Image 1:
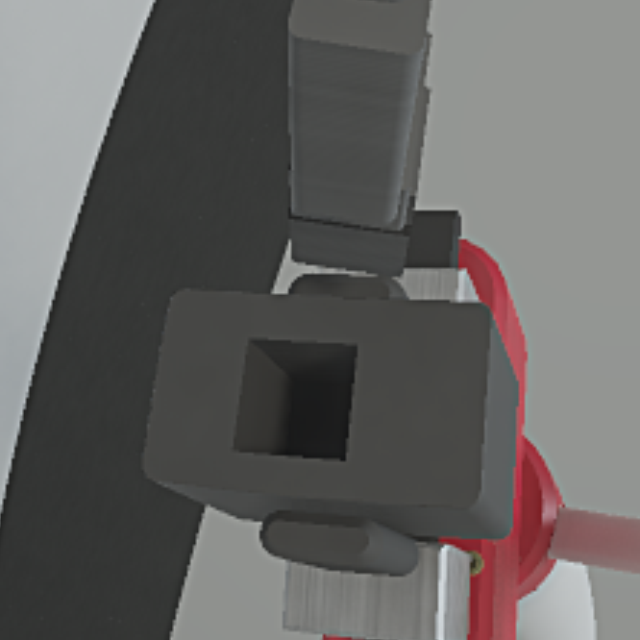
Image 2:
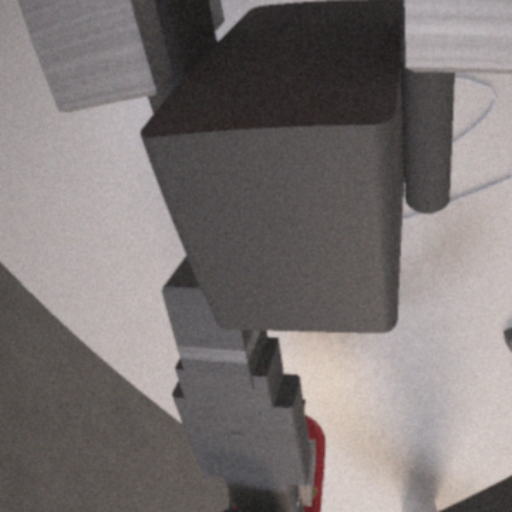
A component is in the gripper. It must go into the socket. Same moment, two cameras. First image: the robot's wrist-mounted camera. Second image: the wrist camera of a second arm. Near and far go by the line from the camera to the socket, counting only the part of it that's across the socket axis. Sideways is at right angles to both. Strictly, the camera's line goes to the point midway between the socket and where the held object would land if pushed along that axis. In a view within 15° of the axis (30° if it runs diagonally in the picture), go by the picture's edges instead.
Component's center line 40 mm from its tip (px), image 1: [367, 55]
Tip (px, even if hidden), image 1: [354, 223]
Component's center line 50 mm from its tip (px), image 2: [248, 436]
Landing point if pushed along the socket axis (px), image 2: [200, 243]
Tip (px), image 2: [209, 267]
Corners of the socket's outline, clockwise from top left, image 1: [248, 338], [358, 344], [345, 461], [232, 451]
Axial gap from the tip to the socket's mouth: 6.4 mm
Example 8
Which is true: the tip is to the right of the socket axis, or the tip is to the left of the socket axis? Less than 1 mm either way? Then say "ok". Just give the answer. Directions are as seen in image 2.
Left
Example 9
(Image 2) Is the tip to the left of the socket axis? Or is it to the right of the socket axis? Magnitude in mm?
Left, 24.8 mm
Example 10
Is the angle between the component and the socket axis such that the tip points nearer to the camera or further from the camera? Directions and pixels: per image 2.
Further
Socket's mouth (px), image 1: [294, 398]
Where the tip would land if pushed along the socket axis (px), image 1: [364, 241]
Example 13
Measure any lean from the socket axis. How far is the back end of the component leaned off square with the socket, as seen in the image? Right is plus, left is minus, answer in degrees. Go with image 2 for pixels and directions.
-8°
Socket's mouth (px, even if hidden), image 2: [329, 216]
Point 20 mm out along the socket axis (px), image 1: [244, 353]
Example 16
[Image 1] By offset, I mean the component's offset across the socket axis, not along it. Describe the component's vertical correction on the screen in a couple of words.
Move it down
